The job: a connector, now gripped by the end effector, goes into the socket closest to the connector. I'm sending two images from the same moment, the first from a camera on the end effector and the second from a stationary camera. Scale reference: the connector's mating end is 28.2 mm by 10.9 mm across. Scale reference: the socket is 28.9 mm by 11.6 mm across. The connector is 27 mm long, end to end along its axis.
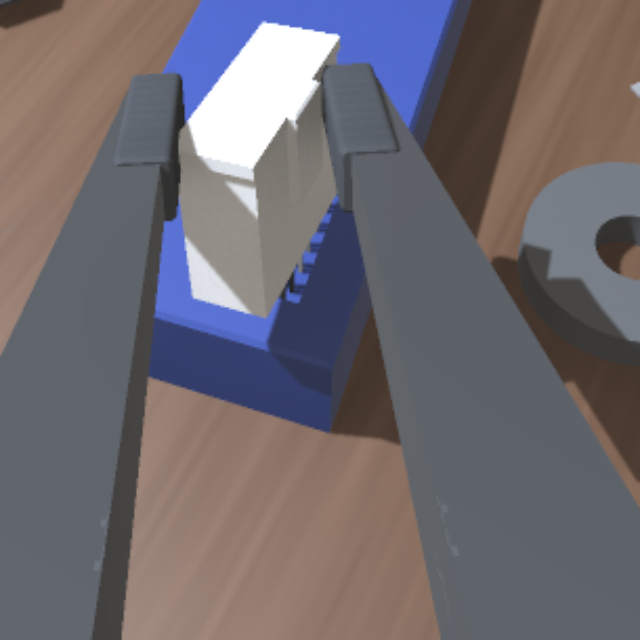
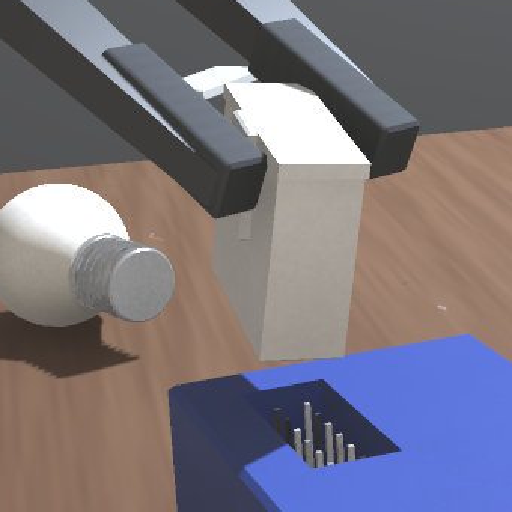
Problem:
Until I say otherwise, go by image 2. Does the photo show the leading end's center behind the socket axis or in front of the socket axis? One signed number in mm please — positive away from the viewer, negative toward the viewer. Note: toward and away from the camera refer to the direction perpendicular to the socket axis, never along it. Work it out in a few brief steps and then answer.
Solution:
Image 2: leading end at x=274, y=311, socket at x=317, y=421
Image 1: leading end at x=270, y=241, socket at x=291, y=218
Let g be the gap along the axis, d the offset away from image 2's camera, and s the offset to the right in image 2
s ≈ -4.7 mm
In image 2 it looks 14.6 mm out along the axis: 0.93 g + 0.36 d = 14.6
In image 1 it looks -3.2 mm out along the axis: 0.59 g - 0.65 d + 0.48 s = -3.2
Solving: g = 11.2 mm, d = 11.6 mm
Answer: 11.6
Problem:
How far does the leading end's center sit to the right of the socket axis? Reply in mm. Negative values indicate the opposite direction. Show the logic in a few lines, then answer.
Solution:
Leading end at x=274, y=311, socket at x=317, y=421
Gap along the axis ≈ 11.2 mm
Pushed straight in, it lands at x=279, y=392
Its miss has a component of 36.2 px to the left
Scale that way ≈ 7.73 px/mm
Offset = 36.2 / 7.73 = 4.7 mm
Answer: -4.7
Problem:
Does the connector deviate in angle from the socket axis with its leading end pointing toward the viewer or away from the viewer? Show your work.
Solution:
If it were straight, the connector would be seen about 73° from end-on
It's seen about 64° from end-on
Its upper end leans 73 - 64 = 9° toward the viewer, so its leading end points away from the viewer
Answer: away
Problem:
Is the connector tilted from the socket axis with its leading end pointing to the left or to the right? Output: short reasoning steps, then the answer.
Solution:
Leading end at x=274, y=311
20 mm back along its center line: x=288, y=170
If it were straight, that would be at x=265, y=163
The difference has a component of 23.3 px to the right
At about 7.81 px/mm, that's 23.3 / 7.81 = 3.0 mm
Its upper end leans asin(3.0 / 20) = 9° that way, so its leading end points to the left
Answer: left
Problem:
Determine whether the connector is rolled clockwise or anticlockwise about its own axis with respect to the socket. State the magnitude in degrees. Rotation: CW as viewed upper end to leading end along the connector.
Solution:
4 degrees clockwise
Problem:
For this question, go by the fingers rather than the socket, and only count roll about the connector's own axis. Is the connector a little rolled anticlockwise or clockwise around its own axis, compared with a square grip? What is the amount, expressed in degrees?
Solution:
25 degrees clockwise
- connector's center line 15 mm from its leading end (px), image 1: x=263, y=159
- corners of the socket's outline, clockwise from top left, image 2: x=240, y=393, x=322, y=379, x=402, y=450, x=311, y=469
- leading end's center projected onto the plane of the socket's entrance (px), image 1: x=271, y=284
